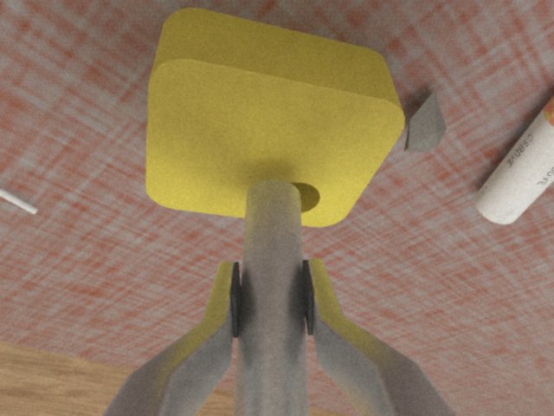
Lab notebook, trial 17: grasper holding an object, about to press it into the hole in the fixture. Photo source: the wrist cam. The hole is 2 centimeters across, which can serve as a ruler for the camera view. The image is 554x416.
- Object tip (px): (273, 197)
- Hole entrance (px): (294, 199)
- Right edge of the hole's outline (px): (320, 197)
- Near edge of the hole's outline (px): (294, 182)
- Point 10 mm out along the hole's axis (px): (296, 219)
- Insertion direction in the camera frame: [-0.04, -0.79, 0.61]
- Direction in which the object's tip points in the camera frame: [0.00, -0.80, 0.60]
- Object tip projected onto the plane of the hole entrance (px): (272, 177)

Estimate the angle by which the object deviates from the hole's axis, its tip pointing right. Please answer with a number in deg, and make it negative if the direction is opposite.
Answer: 2.3

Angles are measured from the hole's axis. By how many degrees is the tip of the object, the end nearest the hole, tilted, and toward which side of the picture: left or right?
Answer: 2.3° to the right

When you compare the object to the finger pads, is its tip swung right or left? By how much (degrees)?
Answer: Right, 2.3°

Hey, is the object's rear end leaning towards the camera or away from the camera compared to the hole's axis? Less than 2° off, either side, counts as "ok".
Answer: ok

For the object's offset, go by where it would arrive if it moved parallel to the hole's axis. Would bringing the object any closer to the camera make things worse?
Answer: Yes

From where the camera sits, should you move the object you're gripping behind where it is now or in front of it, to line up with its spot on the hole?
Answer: Behind
